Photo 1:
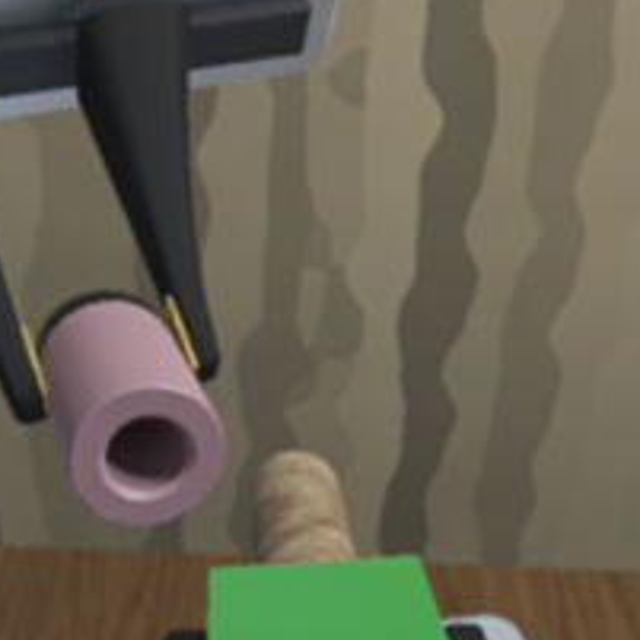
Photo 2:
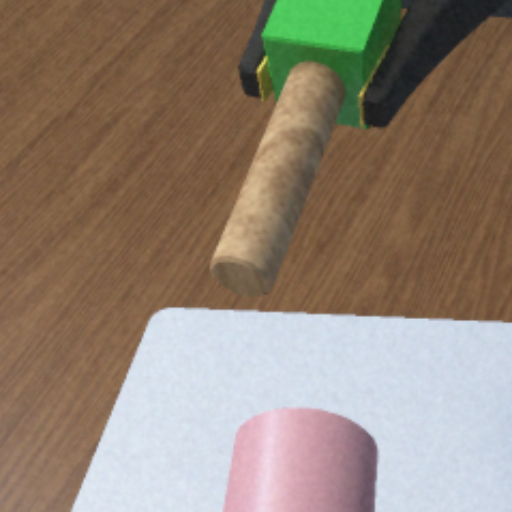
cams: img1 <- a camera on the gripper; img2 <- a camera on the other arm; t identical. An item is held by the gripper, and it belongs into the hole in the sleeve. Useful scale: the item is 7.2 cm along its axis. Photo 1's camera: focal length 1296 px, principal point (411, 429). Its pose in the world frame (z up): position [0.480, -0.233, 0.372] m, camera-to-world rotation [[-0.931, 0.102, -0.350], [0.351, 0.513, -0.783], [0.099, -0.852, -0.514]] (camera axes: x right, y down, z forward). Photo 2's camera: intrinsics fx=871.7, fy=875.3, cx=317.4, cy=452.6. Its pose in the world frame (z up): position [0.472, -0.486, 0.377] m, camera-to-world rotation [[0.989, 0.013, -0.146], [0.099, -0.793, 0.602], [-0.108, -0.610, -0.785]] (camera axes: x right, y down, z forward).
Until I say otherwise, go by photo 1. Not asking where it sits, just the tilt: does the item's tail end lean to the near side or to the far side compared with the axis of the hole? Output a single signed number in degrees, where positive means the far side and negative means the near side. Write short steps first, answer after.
Tip at (294, 491)
30 mm back along its center line: (307, 585)
If it were straight, that would be at (368, 614)
The difference has a component of 48.1 px to the near side
At about 7.0 px/mm, that's 48.1 / 7.0 = 6.9 mm
Its tail end leans asin(6.9 / 30) = 13° that way, so its tip points to the far side
Answer: -13
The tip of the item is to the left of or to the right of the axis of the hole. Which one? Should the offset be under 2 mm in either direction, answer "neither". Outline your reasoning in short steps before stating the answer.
Tip at (294, 491), hole at (148, 457)
Gap along the axis ≈ 29.8 mm
Pushed straight in, it lands at (238, 400)
Its miss has a component of 106.3 px right
Scale that way ≈ 6.67 px/mm
Offset = 106.3 / 6.67 = 15.9 mm
Answer: right
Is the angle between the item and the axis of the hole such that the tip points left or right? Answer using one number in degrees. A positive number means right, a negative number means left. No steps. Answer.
9
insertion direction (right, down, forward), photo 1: [-0.36, -0.43, 0.83]
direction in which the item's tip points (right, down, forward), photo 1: [-0.14, -0.30, 0.94]
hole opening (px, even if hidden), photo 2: (306, 447)
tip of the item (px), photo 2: (239, 279)
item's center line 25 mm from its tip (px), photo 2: (283, 169)
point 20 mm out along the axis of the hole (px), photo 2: (317, 351)
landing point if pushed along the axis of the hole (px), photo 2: (214, 418)
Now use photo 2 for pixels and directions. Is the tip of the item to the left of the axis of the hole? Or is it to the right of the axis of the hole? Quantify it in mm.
left, 15.4 mm
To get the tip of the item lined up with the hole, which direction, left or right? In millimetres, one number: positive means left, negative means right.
-15.4
